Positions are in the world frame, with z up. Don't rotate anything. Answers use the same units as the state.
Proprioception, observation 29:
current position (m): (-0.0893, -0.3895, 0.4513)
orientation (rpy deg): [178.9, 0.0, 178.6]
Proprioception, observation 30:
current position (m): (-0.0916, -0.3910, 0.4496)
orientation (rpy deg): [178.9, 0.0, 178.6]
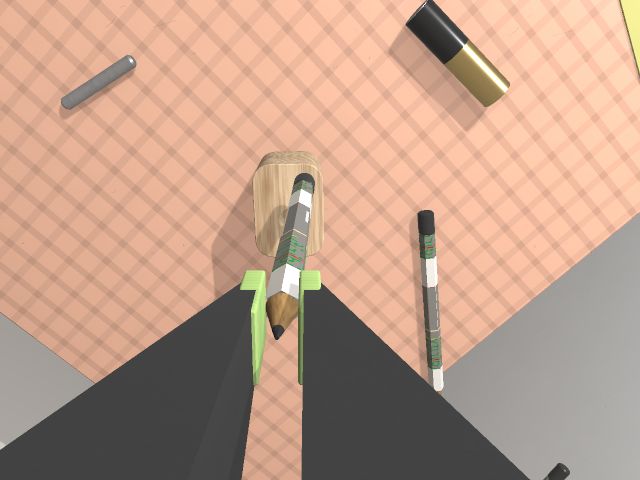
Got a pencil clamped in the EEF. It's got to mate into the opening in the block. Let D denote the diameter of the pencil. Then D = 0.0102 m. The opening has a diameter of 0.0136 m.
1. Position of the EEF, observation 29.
(-0.0893, -0.3895, 0.4513)
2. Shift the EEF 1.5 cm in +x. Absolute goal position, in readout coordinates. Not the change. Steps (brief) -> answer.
Now at (-0.0916, -0.3910, 0.4496)
Move by (0.0150, 0.0000, 0.0000)
x: -0.0916 + 0.0150 = -0.0766
y: -0.3910 + 0.0000 = -0.3910
z: 0.4496 + 0.0000 = 0.4496
=> (-0.0766, -0.3910, 0.4496)
